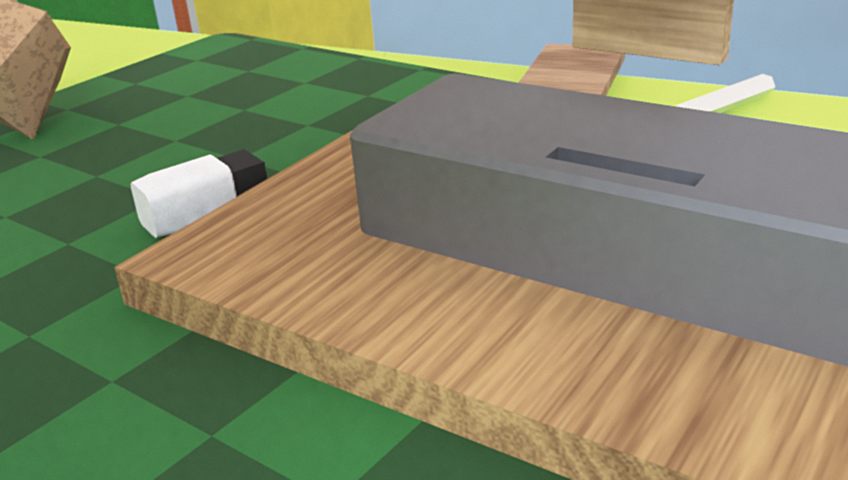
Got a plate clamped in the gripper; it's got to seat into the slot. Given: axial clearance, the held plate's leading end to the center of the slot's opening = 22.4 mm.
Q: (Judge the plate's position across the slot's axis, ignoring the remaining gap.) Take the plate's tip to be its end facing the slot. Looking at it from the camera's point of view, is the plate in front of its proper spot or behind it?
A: behind

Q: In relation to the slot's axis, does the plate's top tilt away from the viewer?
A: yes

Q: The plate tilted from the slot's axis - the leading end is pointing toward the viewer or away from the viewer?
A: toward

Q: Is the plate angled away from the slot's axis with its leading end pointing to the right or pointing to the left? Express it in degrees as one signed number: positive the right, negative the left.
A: -1

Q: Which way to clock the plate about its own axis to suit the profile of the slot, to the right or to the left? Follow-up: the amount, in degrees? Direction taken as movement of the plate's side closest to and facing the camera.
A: 0 degrees
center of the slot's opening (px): [622, 165]
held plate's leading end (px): [647, 53]
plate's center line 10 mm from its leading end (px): [650, 7]
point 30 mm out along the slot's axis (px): [627, 34]
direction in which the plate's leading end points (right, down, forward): [0.05, 0.88, 0.46]
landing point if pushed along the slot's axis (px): [643, 147]
